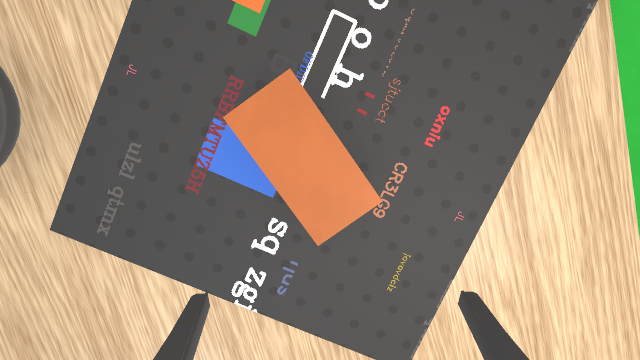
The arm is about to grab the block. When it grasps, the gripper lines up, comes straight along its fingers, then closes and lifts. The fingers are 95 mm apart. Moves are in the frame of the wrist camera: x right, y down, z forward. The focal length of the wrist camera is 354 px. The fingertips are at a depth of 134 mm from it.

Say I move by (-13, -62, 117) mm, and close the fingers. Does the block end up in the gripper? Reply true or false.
true

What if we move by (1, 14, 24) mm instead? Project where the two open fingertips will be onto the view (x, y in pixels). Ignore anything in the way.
(227, 311) and (439, 309)

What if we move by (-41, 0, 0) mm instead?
(99, 299) and (351, 297)
